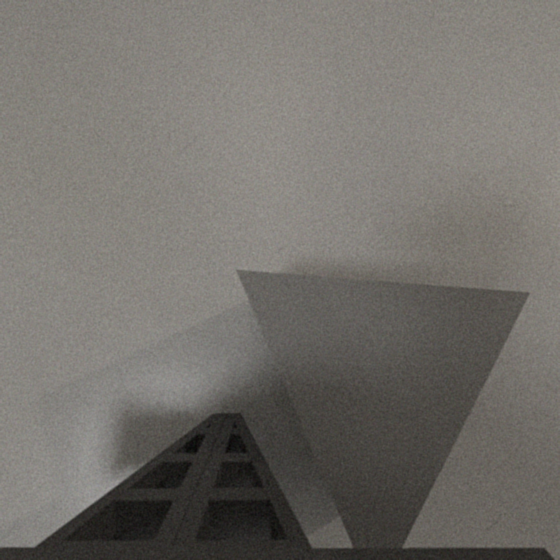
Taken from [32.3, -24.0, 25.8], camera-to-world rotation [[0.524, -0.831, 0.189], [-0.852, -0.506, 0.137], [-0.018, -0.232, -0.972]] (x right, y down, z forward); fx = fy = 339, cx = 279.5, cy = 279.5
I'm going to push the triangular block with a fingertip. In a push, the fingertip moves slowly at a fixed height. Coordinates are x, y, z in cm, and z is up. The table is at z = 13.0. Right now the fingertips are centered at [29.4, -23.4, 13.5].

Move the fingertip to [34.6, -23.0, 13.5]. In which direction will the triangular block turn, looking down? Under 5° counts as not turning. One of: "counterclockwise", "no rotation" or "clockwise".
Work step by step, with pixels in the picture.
The push goes from [227, 428] to [296, 292].
In the picture, it goes mostly up.
The center of mass is at [360, 371]. Projected to the push's height, it's at [351, 369].
The push's line passes left of the center of mass.
Pushing up, left of the center of mass, turns it clockwise.
Answer: clockwise
